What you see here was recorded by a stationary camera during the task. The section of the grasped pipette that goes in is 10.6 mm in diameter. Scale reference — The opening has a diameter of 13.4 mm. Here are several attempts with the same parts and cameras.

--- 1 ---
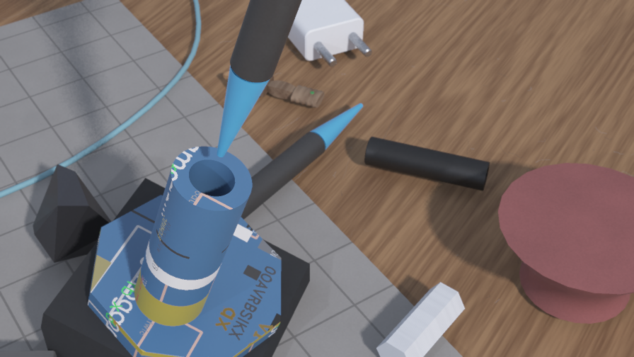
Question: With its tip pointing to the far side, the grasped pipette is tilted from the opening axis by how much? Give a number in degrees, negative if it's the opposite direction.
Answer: 0

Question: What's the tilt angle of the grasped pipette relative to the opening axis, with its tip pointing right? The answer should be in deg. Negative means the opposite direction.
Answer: 0

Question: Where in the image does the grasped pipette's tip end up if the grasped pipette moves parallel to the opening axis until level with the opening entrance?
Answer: x=212, y=177

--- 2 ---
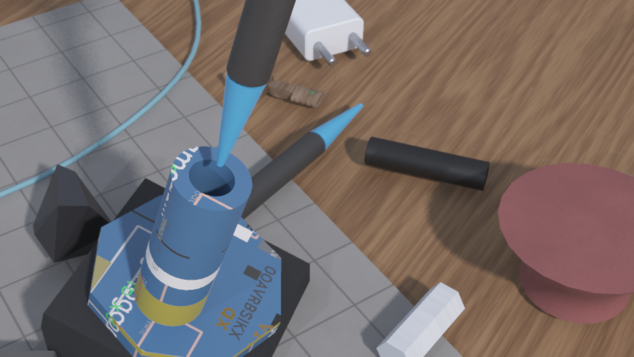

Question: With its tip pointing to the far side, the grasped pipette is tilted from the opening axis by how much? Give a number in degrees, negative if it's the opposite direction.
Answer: -3

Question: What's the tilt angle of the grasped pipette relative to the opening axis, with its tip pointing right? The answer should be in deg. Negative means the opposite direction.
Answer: 2

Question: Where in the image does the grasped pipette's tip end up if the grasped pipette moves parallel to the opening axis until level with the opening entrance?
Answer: x=213, y=181

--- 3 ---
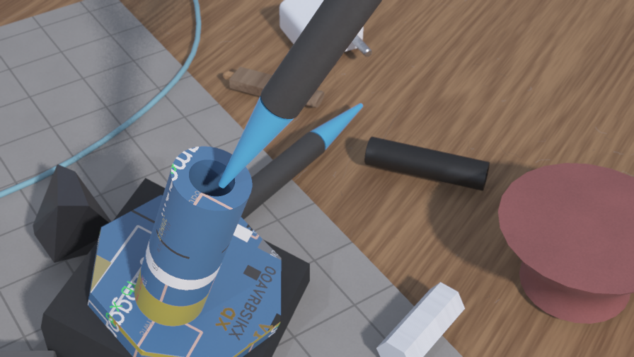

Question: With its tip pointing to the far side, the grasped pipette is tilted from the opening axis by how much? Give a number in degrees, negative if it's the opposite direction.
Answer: -8

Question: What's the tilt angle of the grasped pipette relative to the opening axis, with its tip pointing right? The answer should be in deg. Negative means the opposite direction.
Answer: -11

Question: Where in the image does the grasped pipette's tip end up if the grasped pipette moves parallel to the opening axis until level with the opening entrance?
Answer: x=221, y=187

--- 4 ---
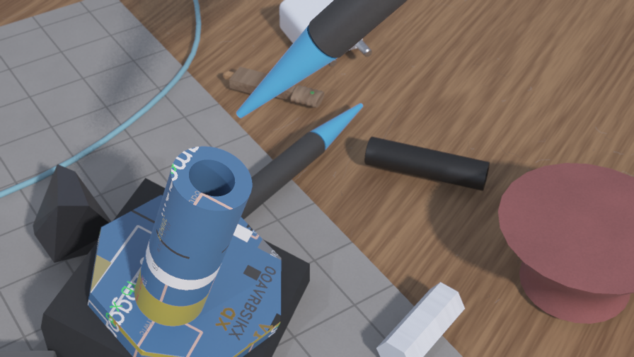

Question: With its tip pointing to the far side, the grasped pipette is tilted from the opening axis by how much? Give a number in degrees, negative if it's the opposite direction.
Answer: -6

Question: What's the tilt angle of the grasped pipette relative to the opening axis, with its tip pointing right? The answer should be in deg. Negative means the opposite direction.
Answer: -23

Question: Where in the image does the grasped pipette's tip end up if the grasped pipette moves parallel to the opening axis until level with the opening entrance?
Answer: x=215, y=179

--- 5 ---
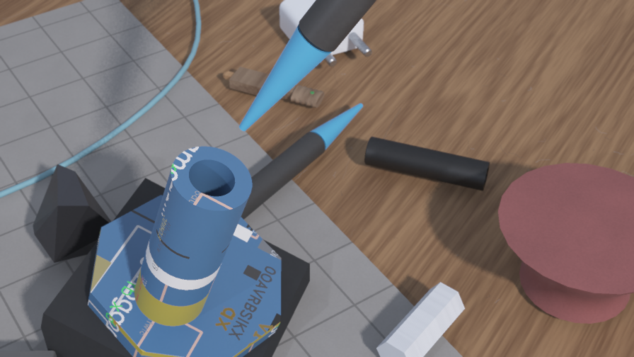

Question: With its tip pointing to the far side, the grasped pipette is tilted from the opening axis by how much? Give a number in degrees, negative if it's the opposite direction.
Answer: -13

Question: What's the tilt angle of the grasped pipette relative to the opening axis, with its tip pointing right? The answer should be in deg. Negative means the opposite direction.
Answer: -16

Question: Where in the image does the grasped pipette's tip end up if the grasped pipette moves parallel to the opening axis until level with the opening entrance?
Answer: x=221, y=183

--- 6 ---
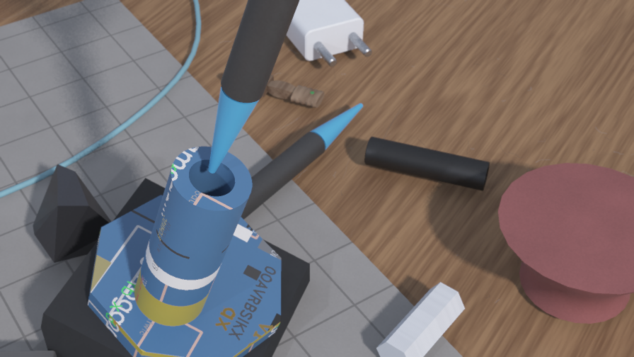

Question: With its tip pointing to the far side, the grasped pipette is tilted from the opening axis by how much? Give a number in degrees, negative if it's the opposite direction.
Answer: 0

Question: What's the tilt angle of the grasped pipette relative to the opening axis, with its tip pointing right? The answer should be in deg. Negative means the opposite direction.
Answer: 0

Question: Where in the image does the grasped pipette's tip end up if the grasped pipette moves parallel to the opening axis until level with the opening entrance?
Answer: x=210, y=174

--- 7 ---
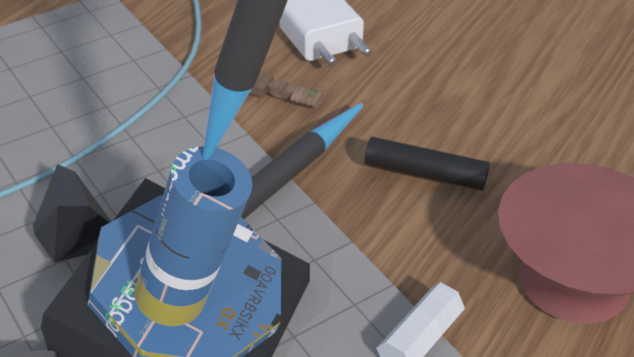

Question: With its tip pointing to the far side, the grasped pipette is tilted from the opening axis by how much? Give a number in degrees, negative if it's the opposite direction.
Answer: 1

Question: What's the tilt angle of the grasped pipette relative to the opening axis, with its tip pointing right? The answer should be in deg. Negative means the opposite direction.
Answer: -1

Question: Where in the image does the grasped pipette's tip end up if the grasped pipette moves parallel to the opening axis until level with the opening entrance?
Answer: x=206, y=157

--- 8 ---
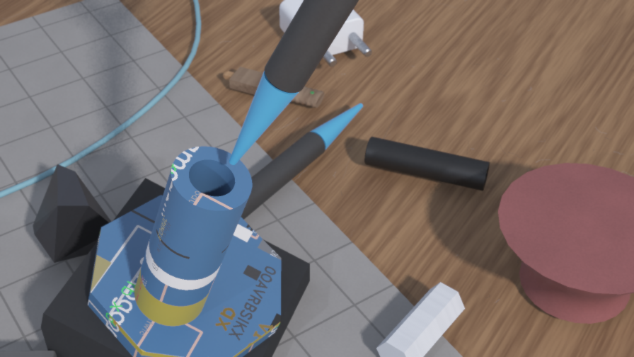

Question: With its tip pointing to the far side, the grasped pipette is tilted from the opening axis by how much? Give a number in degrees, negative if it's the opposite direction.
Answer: -5

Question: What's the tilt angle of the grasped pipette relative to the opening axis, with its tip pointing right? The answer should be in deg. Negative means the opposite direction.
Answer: -8

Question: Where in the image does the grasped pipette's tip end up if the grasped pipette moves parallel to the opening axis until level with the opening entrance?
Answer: x=226, y=176
